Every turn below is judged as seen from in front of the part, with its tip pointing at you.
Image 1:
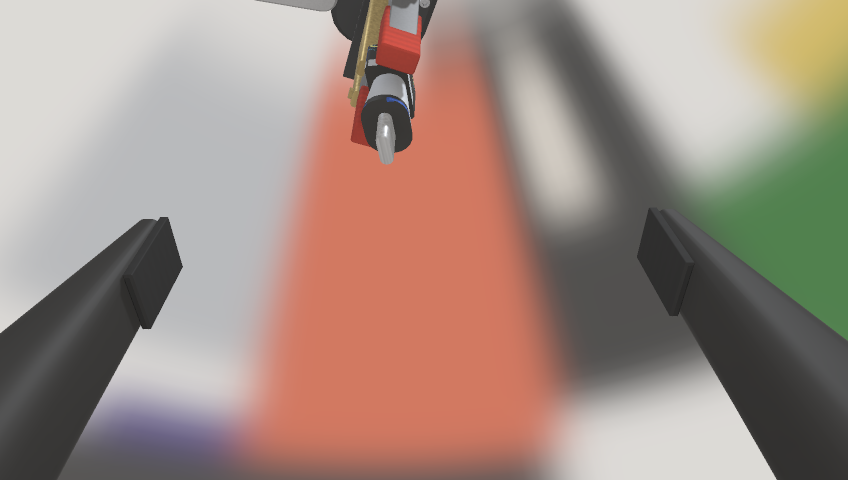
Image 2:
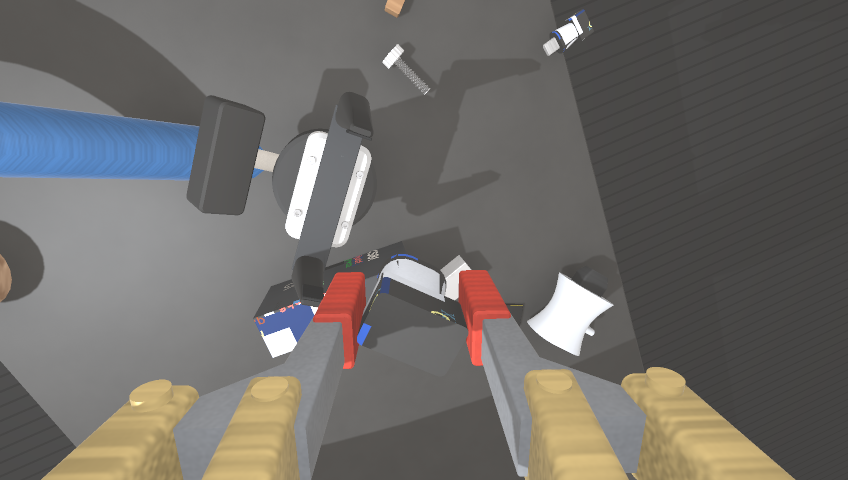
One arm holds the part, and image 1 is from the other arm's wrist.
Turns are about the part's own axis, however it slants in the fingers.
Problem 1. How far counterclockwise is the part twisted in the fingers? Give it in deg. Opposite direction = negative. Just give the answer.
26
